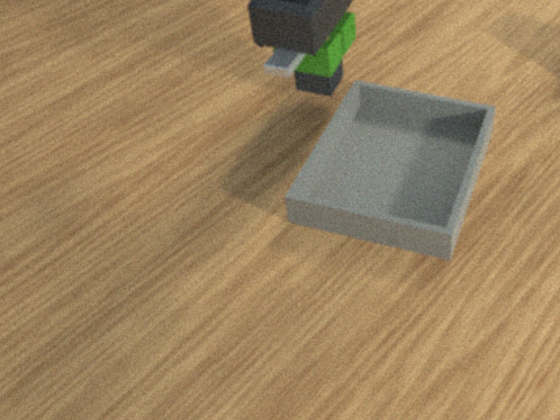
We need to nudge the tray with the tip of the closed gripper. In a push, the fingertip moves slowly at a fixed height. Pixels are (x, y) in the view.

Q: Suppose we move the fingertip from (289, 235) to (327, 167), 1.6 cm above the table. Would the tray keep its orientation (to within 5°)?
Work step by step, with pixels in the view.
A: In the view, it goes mostly up.
The center of mass is at (397, 166). Projected to the push's height, it's at (397, 153).
The push's line passes left of the center of mass.
Pushing up, left of the center of mass, turns it clockwise.
Answer: No.
